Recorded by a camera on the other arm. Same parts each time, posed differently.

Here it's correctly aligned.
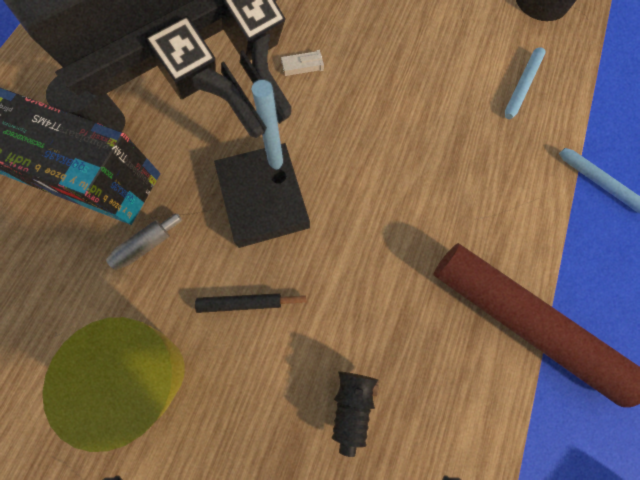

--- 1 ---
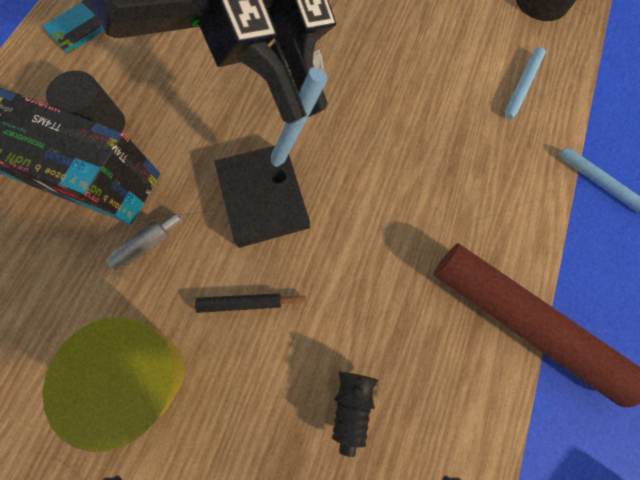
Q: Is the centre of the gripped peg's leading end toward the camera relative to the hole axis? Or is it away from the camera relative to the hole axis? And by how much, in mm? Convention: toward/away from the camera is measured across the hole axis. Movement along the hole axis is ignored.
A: away, 0.2 mm
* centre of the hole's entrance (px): (278, 176)
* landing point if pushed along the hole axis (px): (278, 176)
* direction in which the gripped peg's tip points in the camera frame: [-0.38, 0.38, 0.84]

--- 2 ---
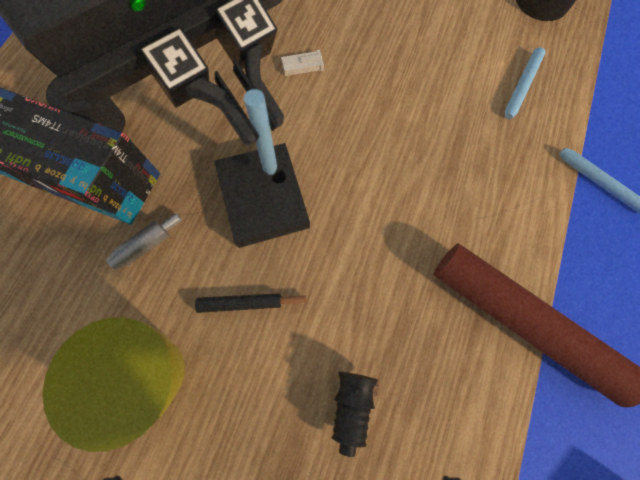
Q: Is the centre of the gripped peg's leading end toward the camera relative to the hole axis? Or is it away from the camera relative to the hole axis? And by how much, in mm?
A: toward, 0.8 mm
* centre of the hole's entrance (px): (278, 176)
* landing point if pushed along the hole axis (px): (272, 179)
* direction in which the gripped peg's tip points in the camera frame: [-0.03, 0.27, 0.96]
